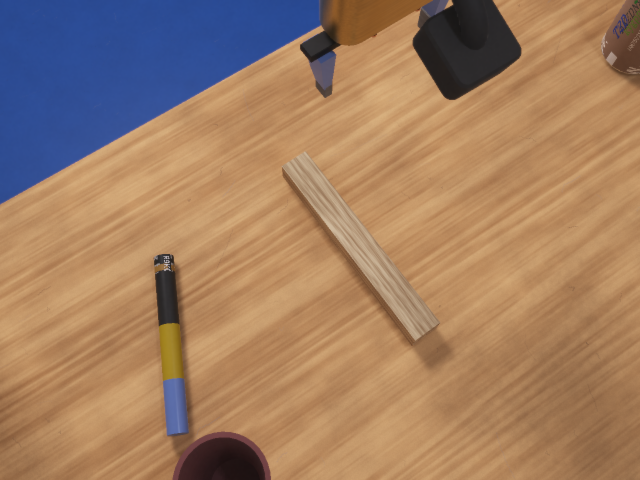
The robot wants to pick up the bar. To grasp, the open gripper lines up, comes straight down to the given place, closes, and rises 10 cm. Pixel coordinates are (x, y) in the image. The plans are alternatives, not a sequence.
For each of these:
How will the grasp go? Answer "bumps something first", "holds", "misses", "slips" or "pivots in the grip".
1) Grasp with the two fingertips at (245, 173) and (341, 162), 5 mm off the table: slips
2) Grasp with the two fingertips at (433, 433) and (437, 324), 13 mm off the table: bumps something first
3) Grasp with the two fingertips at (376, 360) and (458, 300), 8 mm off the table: holds
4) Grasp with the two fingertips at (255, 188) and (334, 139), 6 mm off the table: holds
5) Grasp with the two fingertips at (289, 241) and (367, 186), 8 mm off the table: holds
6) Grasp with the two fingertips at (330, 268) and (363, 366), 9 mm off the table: misses
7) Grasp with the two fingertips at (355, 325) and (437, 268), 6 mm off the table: holds
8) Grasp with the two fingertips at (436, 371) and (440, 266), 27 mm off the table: misses
